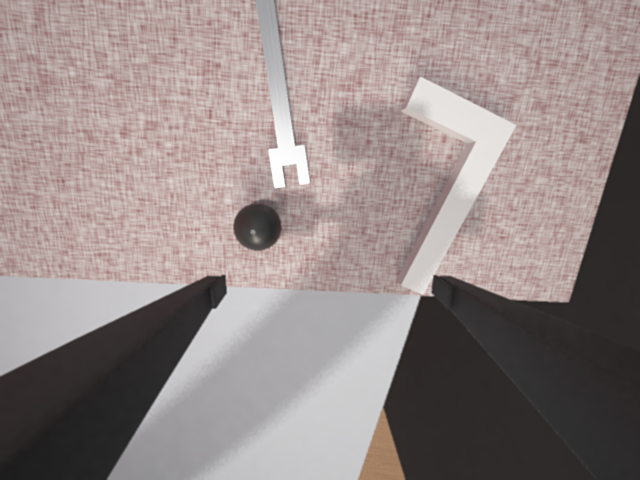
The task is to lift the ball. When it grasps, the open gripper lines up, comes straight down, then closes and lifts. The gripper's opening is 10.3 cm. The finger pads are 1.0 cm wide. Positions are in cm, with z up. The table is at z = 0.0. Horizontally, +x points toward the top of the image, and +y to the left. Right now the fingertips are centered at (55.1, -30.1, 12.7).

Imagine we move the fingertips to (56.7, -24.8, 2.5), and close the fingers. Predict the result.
It's held firmly, and lifts cleanly.

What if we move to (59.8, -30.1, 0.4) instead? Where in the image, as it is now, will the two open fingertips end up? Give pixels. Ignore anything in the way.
(263, 179) and (378, 180)

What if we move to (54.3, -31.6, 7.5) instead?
(272, 263) and (420, 264)
